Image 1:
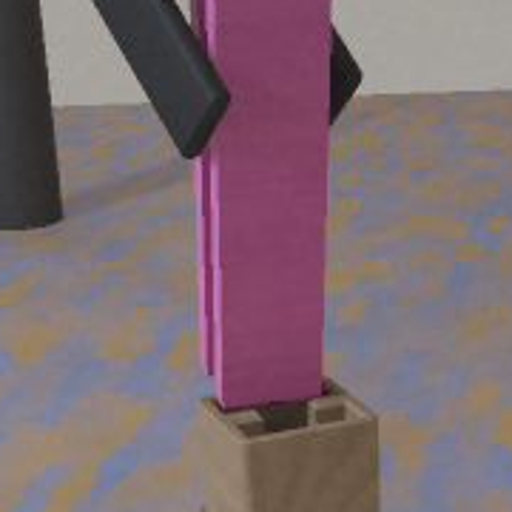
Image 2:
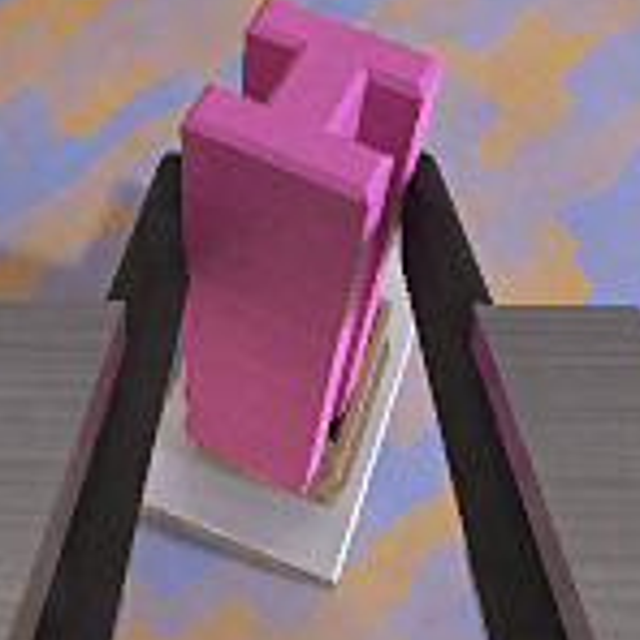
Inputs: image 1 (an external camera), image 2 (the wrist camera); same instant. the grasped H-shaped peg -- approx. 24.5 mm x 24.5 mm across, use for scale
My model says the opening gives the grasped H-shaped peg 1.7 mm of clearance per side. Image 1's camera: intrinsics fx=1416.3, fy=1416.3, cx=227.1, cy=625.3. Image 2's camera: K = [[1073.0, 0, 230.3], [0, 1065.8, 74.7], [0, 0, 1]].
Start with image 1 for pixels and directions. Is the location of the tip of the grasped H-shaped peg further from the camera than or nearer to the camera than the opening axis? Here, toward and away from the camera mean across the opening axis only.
further
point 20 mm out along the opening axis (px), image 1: (281, 325)
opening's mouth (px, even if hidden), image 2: (289, 348)
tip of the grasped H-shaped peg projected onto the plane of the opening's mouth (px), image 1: (260, 390)
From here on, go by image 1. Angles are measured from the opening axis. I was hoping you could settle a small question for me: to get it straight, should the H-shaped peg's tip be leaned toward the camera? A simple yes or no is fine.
Yes
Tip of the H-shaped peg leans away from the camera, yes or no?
Yes
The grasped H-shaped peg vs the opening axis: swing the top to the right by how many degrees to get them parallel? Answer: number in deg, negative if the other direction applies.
-3.0
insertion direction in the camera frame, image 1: [0.07, 0.88, 0.48]
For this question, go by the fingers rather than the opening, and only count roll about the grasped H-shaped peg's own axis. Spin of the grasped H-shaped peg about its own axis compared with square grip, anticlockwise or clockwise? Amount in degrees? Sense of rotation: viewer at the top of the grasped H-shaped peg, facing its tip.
clockwise, 25.2 deg
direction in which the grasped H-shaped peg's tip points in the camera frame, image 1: [0.02, 0.80, 0.60]
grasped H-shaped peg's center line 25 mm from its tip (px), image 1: (259, 287)
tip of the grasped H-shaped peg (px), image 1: (259, 382)
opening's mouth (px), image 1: (285, 406)
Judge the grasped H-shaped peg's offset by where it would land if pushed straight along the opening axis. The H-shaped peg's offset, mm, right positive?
-5.9 mm
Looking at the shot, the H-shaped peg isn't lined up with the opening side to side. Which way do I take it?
Right
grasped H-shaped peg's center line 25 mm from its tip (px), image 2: (279, 359)
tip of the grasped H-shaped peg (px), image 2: (272, 413)
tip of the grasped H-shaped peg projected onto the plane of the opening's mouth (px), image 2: (272, 415)
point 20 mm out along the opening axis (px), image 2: (291, 317)
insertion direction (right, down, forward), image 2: [0.04, 0.51, 0.86]
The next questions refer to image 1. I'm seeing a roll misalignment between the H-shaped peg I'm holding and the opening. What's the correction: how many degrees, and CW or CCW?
5.6° CCW
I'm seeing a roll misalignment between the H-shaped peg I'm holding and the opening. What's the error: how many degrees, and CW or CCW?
5.6° CW
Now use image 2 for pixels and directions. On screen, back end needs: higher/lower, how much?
Lower, 8.4°
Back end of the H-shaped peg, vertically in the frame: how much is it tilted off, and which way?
8.4°, up
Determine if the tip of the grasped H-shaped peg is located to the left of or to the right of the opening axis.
left
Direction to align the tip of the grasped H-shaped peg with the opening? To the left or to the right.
right
